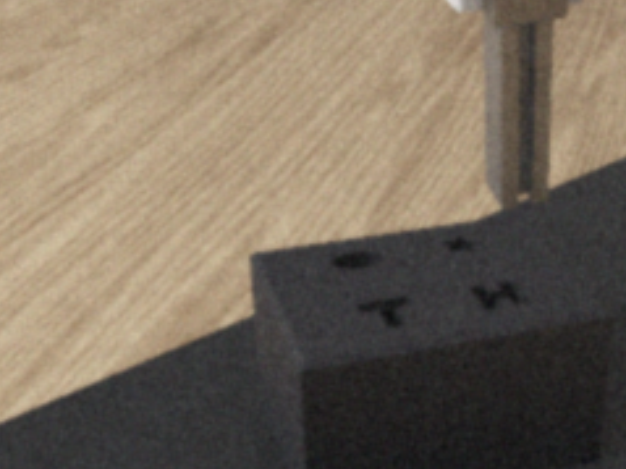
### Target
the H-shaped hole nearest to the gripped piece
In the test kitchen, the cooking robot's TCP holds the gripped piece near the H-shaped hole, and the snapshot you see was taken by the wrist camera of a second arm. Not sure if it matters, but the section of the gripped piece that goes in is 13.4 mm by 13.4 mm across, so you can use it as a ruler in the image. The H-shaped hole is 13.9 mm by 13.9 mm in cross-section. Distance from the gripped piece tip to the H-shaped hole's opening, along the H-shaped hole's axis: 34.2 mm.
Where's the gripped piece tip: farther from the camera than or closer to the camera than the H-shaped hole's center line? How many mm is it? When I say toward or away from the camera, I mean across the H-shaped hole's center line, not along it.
2.2 mm closer
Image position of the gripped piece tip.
[516, 190]
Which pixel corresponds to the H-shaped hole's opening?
[499, 294]
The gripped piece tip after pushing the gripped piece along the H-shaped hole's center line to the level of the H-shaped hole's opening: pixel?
[512, 299]
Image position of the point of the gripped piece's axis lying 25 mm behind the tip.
[517, 113]
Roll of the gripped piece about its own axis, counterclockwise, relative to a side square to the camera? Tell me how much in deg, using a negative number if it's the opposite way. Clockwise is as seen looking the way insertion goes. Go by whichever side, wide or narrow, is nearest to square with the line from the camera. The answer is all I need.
21
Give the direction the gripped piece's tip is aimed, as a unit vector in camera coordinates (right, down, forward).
[0.01, 0.75, 0.66]
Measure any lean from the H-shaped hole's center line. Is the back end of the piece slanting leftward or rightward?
It slants leftward.
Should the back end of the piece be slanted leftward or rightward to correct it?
It should be slanted rightward.
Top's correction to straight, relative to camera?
12° away from the camera.
